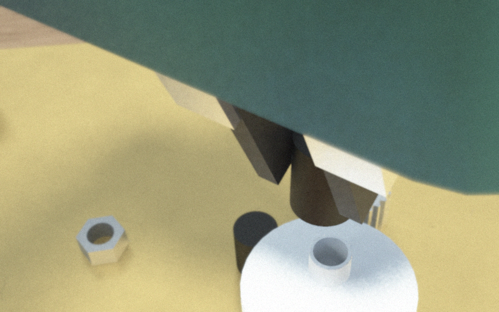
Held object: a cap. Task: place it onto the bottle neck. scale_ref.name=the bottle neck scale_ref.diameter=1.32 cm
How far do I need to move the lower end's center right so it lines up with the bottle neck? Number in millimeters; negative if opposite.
3.1
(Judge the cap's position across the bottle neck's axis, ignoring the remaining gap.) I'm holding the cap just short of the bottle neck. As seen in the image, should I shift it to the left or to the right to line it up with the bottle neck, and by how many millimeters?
To the right, 3.1 mm
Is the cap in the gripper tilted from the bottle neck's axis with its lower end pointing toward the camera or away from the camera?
toward
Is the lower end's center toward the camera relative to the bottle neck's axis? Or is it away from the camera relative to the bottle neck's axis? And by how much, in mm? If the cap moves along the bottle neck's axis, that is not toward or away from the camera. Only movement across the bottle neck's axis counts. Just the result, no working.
away, 0.9 mm
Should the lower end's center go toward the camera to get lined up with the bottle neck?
yes
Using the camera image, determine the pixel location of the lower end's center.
(323, 202)
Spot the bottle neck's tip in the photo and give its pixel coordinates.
(330, 251)
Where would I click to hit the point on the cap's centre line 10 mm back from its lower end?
(325, 177)
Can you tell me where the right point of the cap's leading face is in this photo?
(356, 204)
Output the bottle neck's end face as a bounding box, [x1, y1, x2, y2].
[309, 234, 352, 269]
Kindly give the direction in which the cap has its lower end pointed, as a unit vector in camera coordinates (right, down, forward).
[0.01, 0.73, 0.68]
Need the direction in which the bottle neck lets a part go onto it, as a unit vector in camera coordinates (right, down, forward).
[0.05, 0.69, 0.72]
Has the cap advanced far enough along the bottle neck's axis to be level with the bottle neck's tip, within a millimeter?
no
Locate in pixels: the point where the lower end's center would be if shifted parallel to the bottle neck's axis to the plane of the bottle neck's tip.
(320, 248)
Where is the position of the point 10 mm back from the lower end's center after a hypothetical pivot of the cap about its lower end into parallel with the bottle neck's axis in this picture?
(324, 178)
